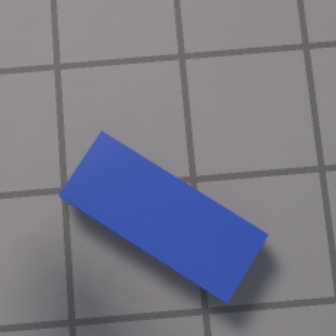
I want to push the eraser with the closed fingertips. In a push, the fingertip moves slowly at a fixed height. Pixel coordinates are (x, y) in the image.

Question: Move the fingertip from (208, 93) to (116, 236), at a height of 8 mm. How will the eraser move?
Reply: It slides, and turns counterclockwise by about 45° (seen from above).
